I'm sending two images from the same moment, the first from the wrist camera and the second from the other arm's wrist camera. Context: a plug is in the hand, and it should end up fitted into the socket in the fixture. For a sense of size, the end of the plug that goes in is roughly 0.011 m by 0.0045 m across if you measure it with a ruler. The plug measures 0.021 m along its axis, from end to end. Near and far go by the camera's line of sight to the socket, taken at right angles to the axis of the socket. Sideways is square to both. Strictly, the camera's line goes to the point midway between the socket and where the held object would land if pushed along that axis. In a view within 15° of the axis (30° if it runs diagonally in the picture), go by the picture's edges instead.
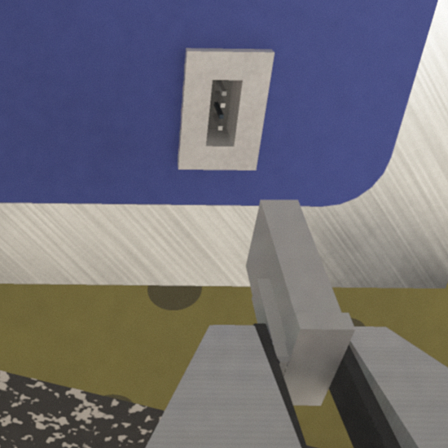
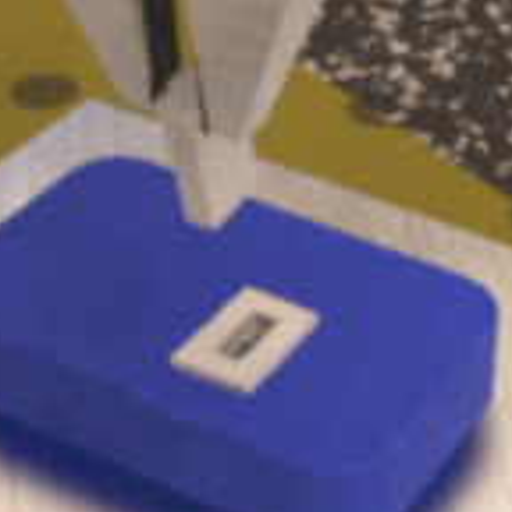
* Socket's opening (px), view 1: x=223, y=114
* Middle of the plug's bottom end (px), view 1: x=270, y=233
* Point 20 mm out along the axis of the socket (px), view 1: x=246, y=165
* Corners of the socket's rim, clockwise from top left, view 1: x=212, y=79, x=242, y=80, x=234, y=146, x=205, y=146
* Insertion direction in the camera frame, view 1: [0.00, -0.55, 0.84]
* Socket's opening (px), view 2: x=246, y=335
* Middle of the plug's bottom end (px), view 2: x=223, y=202
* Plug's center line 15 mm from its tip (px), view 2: x=205, y=118
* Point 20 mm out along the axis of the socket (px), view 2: x=237, y=231
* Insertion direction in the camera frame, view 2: [-0.04, 0.71, 0.70]
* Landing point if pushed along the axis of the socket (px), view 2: x=238, y=358
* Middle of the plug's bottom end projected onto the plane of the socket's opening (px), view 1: x=232, y=143

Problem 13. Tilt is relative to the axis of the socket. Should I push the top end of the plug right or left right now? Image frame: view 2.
Right

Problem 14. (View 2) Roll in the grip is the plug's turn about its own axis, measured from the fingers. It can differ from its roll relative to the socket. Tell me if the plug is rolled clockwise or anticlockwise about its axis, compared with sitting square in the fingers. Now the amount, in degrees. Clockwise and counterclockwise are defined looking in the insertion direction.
0°

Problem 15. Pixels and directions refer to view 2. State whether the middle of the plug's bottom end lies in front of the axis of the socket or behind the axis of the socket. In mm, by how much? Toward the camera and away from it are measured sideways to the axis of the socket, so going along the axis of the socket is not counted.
5.3 mm in front

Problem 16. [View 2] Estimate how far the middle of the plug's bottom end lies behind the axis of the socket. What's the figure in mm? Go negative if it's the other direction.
-5.3

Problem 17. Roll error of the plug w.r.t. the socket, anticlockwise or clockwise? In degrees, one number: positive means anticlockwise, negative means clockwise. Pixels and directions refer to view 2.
0

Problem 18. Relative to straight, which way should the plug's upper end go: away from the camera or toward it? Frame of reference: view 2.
Its upper end should go away from the camera.

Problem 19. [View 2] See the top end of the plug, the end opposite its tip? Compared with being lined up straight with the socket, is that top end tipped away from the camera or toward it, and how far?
Toward the camera, 7 degrees.
